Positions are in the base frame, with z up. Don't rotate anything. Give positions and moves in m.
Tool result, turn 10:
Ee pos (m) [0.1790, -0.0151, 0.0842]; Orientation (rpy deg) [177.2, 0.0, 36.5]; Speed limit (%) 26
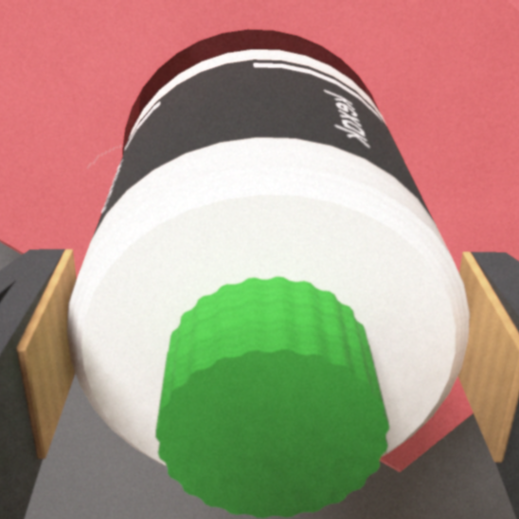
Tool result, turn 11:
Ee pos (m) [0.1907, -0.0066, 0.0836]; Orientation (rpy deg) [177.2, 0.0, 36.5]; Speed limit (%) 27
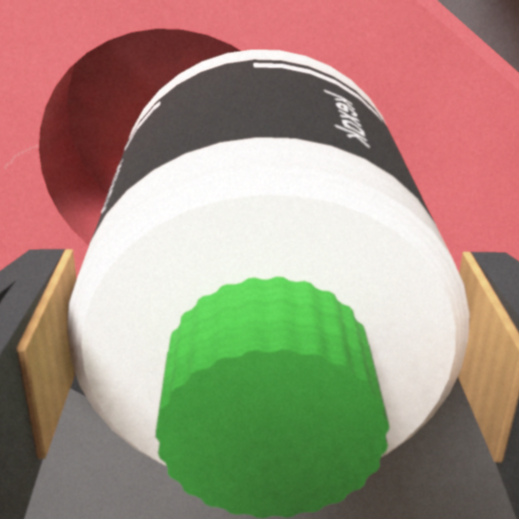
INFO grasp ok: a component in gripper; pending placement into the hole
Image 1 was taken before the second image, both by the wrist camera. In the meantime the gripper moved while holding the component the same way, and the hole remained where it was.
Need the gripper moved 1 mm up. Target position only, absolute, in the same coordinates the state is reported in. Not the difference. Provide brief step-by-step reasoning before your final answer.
Now at [0.1907, -0.0066, 0.0836]
Move by [0.0000, 0.0000, 0.0010]
x: 0.1907 + 0.0000 = 0.1907
y: -0.0066 + 0.0000 = -0.0066
z: 0.0836 + 0.0010 = 0.0846
Answer: [0.1907, -0.0066, 0.0846]
